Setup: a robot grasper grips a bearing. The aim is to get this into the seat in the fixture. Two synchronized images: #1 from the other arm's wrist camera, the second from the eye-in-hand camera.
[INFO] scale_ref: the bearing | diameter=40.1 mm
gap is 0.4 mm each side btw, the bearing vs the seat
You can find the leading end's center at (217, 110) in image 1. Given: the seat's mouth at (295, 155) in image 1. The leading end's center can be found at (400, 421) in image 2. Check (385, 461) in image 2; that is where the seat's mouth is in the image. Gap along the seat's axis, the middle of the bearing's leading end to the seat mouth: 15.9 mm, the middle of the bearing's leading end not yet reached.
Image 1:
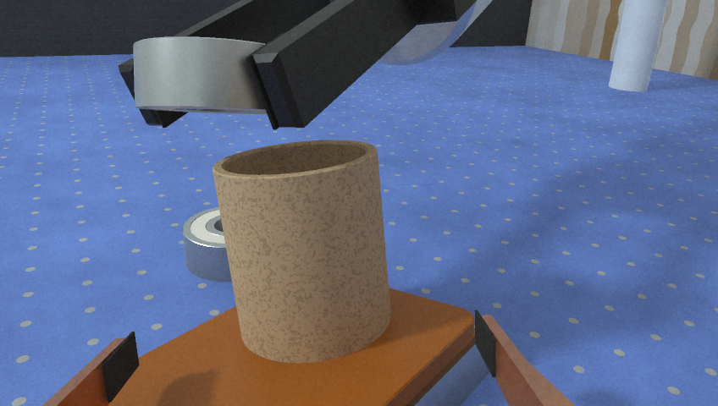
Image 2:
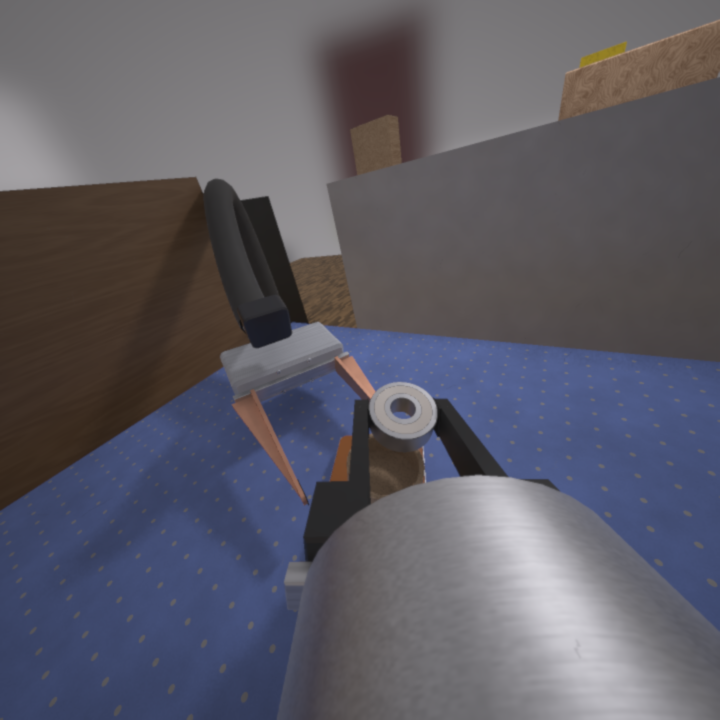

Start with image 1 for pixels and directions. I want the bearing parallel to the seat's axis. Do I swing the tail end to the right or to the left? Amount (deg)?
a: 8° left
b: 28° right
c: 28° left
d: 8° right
a

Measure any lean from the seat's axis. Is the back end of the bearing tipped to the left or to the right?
right

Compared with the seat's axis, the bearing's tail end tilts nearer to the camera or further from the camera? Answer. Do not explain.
further

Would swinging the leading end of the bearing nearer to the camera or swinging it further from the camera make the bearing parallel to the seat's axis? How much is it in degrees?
further, 9°

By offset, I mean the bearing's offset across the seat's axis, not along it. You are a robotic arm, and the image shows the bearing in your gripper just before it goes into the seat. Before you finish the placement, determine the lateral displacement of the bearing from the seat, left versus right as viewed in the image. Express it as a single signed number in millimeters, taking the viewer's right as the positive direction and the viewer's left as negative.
-19.5 mm

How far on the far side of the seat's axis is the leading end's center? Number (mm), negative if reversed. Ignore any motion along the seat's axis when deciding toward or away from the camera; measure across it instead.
-5.4

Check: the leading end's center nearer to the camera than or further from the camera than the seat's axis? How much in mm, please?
nearer, 5.4 mm

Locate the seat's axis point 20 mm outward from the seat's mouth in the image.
(286, 86)

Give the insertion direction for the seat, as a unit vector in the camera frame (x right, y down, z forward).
[0.09, 0.95, 0.28]

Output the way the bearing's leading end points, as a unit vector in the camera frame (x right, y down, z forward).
[-0.02, 0.99, 0.11]

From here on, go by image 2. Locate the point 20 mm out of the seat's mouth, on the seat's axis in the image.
(386, 439)

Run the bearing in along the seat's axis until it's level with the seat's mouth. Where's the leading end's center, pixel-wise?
(399, 438)

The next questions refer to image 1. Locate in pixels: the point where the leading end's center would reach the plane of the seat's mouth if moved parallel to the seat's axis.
(226, 168)
